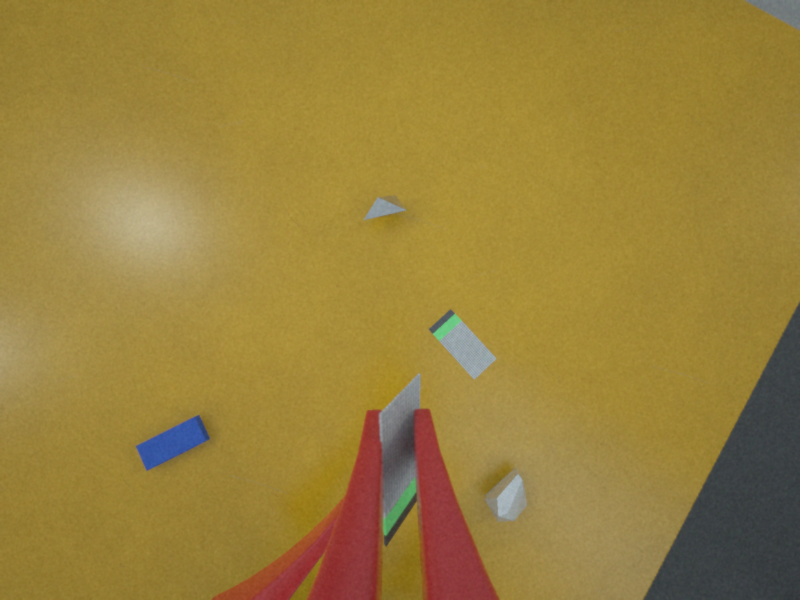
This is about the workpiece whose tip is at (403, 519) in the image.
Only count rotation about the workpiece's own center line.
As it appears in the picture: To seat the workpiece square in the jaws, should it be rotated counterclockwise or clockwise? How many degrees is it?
Counterclockwise, 31°
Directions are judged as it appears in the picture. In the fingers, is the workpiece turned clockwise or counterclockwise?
Clockwise
